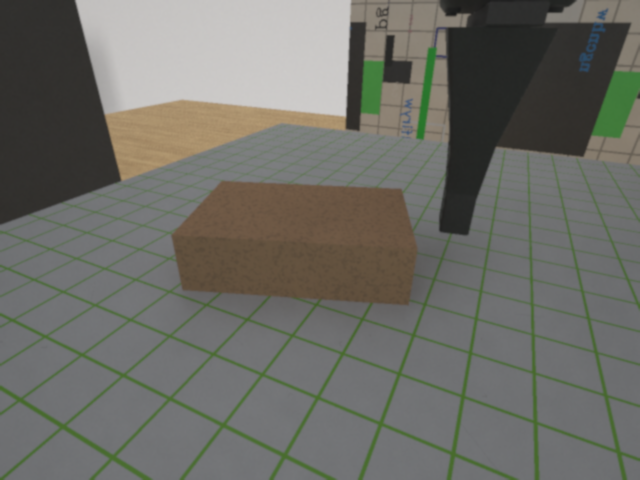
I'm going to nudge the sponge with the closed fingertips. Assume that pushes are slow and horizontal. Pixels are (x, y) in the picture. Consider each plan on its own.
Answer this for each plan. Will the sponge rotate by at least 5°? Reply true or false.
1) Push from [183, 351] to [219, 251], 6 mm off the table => true
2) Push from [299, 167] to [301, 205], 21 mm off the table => false
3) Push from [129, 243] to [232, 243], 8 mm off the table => false
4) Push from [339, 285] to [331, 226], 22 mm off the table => true
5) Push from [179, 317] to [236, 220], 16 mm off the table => true
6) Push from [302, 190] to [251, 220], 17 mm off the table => true
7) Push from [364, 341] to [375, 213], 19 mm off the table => true
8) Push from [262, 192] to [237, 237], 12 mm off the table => true
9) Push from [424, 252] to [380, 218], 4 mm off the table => true
